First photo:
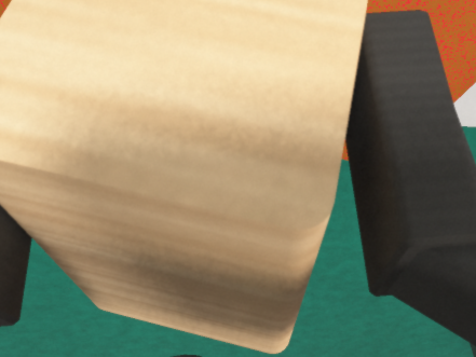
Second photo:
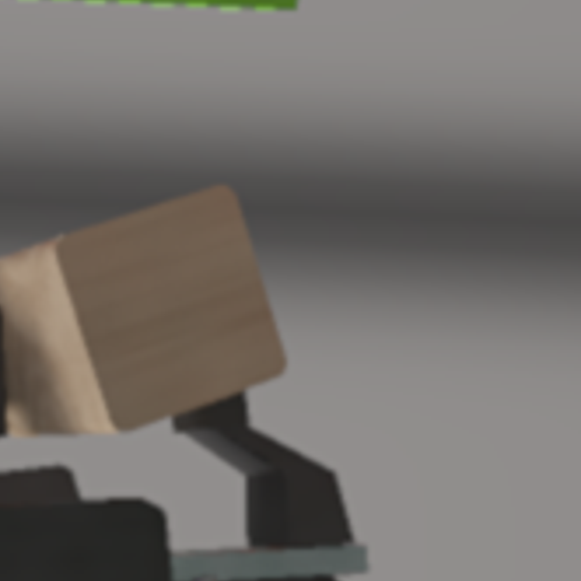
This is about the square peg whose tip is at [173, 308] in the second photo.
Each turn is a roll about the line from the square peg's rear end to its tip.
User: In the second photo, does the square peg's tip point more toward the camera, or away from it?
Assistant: Toward
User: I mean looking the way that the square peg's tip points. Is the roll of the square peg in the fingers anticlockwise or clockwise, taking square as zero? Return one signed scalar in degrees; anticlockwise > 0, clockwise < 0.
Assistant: -17
